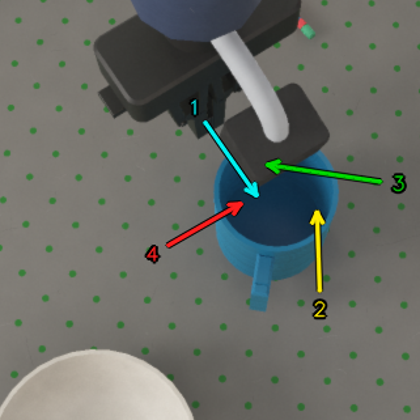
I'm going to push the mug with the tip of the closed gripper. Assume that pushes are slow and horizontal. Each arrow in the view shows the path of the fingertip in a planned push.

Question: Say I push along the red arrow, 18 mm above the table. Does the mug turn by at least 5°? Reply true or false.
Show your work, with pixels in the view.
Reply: The push goes from (168, 245) to (240, 204).
In the view, it goes mostly right.
The center of mass is at (271, 220). Projected to the push's height, it's at (270, 227).
The push's line passes above the center of mass.
Pushing right, above the center of mass, turns it clockwise.
Answer: true
